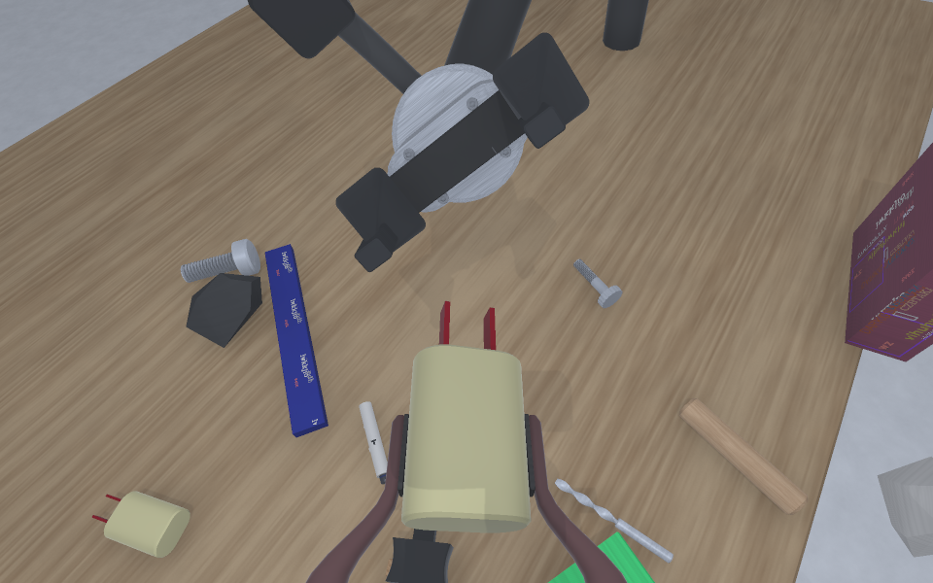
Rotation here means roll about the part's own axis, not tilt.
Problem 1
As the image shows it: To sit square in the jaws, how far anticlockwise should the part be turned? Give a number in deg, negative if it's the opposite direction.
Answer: +14
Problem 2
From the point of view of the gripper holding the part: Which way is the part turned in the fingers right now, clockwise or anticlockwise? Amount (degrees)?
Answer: Clockwise, 14 degrees
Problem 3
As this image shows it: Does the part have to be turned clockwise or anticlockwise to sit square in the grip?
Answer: Anticlockwise
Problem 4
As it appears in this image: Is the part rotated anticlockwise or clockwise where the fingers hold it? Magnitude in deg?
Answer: Clockwise, 14 degrees
